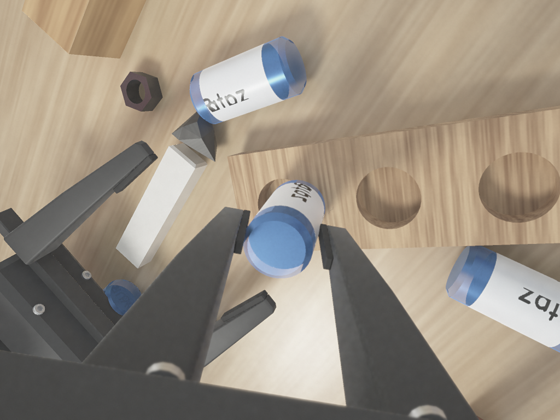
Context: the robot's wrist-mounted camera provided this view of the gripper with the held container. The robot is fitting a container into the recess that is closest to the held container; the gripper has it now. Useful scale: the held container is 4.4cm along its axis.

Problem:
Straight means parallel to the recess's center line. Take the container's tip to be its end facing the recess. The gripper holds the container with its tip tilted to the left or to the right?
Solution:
The tip is tilted to the left.

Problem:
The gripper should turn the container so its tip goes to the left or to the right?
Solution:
So the tip goes to the right.

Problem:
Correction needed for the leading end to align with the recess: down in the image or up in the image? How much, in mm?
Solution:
down, 2.0 mm

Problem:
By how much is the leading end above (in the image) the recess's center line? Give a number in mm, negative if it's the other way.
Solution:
2.0

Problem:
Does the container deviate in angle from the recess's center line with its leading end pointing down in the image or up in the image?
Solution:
up

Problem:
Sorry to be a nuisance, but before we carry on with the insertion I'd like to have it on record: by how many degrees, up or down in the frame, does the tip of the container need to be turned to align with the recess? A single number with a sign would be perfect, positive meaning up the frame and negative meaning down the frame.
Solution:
-2.1°

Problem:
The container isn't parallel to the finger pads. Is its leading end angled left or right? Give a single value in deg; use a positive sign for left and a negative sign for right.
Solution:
-10.3
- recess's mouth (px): [283, 207]
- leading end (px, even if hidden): [298, 205]
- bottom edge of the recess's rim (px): [283, 234]
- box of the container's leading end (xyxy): [276, 183, 320, 226]
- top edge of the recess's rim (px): [283, 178]
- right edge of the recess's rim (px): [311, 210]
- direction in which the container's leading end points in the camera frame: [0.20, -0.31, 0.93]
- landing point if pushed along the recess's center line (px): [299, 204]
